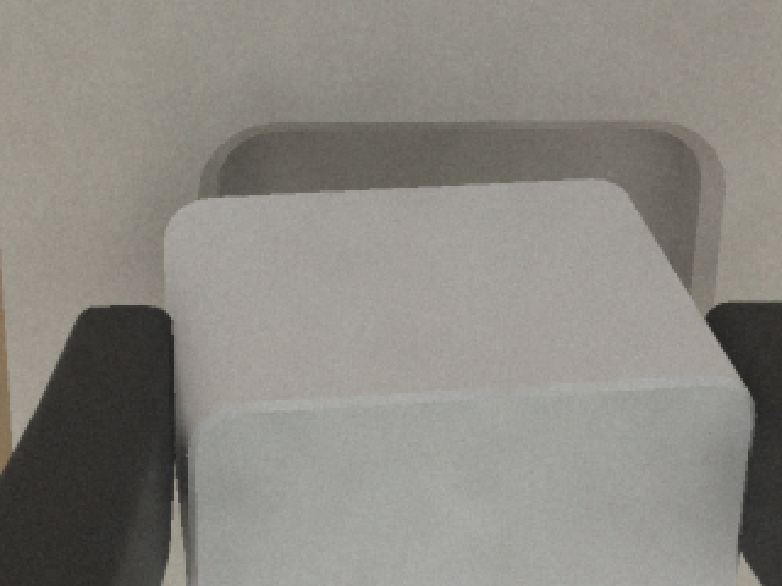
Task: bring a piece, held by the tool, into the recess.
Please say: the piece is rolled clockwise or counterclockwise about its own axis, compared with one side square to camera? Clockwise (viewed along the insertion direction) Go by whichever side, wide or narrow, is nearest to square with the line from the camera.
Clockwise

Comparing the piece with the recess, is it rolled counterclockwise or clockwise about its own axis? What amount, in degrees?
0°

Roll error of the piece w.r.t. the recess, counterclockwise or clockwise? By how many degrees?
0°

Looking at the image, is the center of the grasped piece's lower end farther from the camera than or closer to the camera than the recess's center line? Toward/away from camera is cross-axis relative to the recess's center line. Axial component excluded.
Closer

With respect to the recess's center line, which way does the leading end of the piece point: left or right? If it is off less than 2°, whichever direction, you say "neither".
Left

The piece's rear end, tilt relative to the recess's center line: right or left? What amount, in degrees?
5° right

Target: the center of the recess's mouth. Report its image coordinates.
(458, 261)

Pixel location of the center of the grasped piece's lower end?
(397, 296)

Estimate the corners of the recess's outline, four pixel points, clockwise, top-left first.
(217, 140), (711, 137), (687, 376), (219, 379)

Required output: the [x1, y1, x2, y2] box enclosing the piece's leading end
[168, 179, 628, 411]

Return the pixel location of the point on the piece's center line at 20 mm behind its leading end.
(436, 413)

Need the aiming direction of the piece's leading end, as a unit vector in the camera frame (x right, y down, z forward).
[-0.09, -0.36, 0.93]

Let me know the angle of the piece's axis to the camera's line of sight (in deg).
34

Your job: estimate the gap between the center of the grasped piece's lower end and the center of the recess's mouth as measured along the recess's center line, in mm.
7.4

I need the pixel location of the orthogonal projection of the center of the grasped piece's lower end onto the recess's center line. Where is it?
(467, 299)

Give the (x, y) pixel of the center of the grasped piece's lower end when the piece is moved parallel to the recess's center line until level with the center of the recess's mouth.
(391, 259)

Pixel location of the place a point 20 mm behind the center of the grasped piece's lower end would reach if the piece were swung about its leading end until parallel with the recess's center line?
(417, 414)
